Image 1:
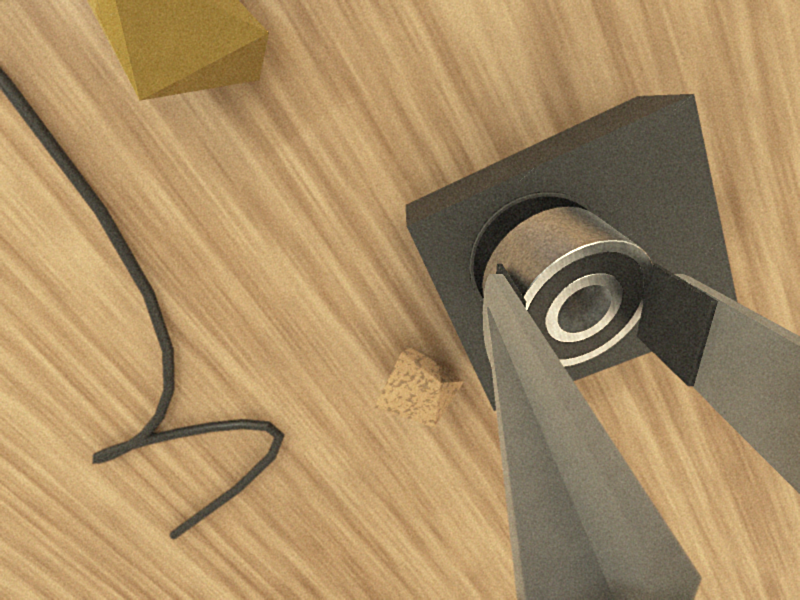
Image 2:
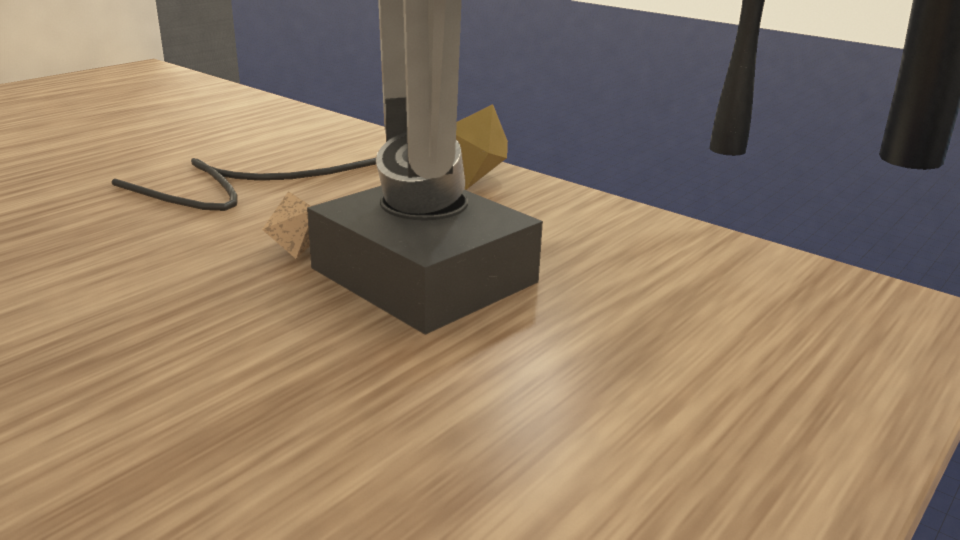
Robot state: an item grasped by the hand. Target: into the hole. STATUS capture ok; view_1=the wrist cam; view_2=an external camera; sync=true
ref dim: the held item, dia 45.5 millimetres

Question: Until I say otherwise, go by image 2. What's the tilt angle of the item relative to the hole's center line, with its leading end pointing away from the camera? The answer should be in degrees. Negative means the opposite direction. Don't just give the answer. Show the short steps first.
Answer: Leading end at (424, 186)
10 mm back along its center line: (421, 172)
If it were straight, that would be at (424, 169)
The difference has a component of 1.9 px towards the camera
At about 0.63 px/mm, that's 1.9 / 0.63 = 3.0 mm
Its tail end leans asin(3.0 / 10) = 17° that way, so its leading end points away from the camera
=> 17
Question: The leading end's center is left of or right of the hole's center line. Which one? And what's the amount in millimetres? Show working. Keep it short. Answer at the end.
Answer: Leading end at (424, 186), hole at (424, 199)
Gap along the axis ≈ 7.6 mm
Pushed straight in, it lands at (424, 199)
Its miss has a component of 0.1 px left
Scale that way ≈ 1.81 px/mm
Offset = 0.1 / 1.81 = 0.1 mm
=> left, 0.1 mm
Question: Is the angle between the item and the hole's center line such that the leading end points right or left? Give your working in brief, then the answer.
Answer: Leading end at (424, 186)
10 mm back along its center line: (421, 172)
If it were straight, that would be at (424, 169)
The difference has a component of 2.6 px left
At about 1.84 px/mm, that's 2.6 / 1.84 = 1.4 mm
Its tail end leans asin(1.4 / 10) = 8° that way, so its leading end points right
=> right
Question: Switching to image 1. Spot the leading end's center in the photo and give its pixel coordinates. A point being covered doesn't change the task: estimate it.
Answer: (547, 271)
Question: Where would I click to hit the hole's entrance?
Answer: (540, 263)
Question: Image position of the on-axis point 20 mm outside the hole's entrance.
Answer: (558, 283)
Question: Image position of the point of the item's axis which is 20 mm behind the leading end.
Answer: (580, 305)
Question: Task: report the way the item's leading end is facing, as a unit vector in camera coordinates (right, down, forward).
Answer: [-0.25, -0.56, 0.79]
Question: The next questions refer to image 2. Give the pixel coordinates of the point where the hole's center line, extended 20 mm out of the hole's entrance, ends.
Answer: (424, 165)
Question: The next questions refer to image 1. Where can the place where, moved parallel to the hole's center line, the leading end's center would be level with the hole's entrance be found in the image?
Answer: (540, 263)
